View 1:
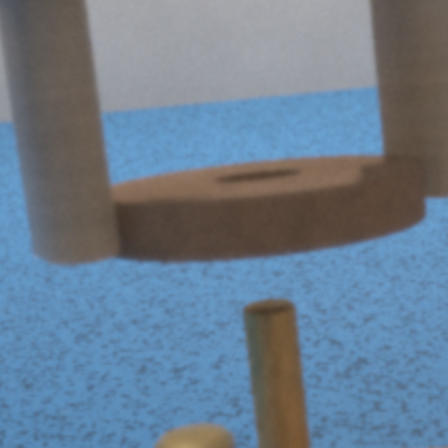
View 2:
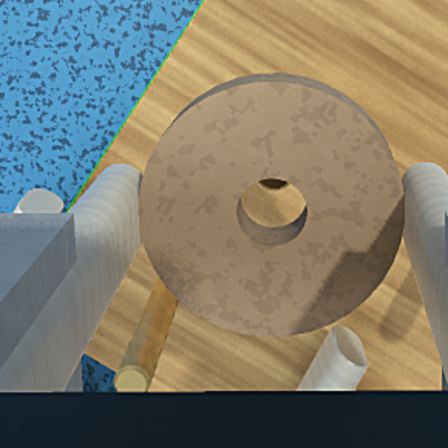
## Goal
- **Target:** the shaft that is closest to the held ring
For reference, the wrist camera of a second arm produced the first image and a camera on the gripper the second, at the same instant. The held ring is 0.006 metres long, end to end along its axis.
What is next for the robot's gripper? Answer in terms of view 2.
It's lined up and straight, so slide it straight on.
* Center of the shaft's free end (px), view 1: x=268, y=303
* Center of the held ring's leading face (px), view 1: x=263, y=229
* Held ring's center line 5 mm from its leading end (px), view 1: x=259, y=188
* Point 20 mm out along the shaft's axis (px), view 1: x=250, y=138
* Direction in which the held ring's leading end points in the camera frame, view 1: [0.09, 0.98, 0.18]
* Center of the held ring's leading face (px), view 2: x=273, y=195
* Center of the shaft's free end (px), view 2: x=274, y=173
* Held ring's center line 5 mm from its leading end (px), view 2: x=272, y=208
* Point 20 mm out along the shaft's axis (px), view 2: x=267, y=224
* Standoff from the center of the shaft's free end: 9.0 mm
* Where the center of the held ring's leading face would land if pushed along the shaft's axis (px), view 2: x=276, y=174
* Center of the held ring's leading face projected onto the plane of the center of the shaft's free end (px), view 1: x=271, y=303
